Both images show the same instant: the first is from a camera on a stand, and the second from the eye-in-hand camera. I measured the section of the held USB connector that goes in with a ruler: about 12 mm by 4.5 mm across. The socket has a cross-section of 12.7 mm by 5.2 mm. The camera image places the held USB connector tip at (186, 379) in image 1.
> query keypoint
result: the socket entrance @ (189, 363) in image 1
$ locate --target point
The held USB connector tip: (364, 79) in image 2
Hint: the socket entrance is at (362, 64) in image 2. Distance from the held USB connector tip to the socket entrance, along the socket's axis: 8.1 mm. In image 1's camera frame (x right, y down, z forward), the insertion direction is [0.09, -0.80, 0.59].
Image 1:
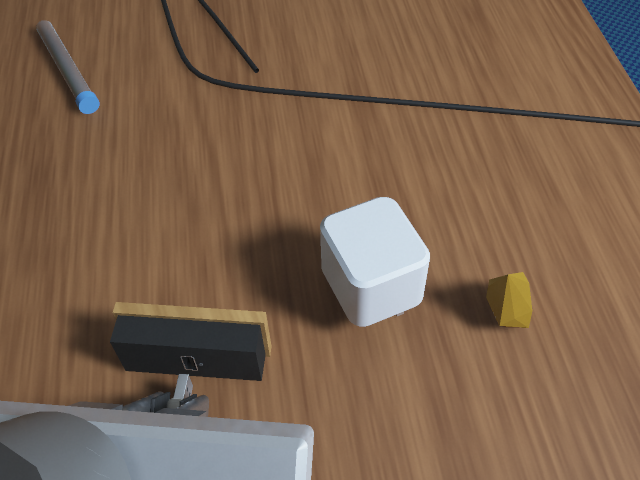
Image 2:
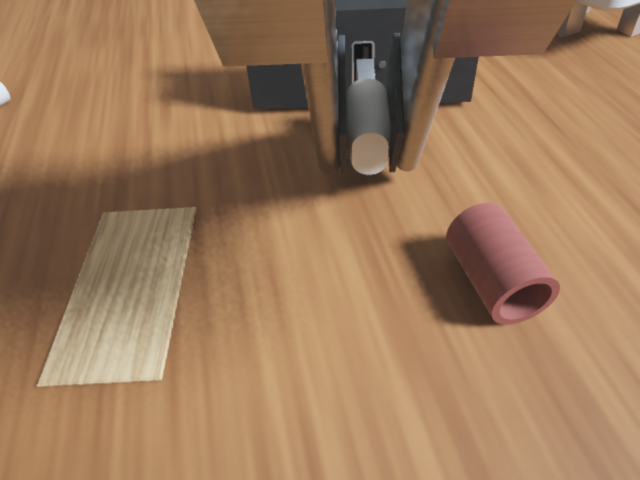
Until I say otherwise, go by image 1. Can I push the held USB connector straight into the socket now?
Yes. It's lined up and straight, so guide it straight in.
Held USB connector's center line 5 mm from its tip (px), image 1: (183, 390)
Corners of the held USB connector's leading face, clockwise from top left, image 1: (178, 373), (188, 374), (193, 385), (183, 385)
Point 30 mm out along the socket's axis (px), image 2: (367, 125)
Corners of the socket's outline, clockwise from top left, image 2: (353, 43), (372, 42), (371, 84), (353, 85)
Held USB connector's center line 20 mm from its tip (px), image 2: (367, 121)
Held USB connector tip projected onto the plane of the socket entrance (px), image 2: (363, 64)
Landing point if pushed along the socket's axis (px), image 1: (189, 363)
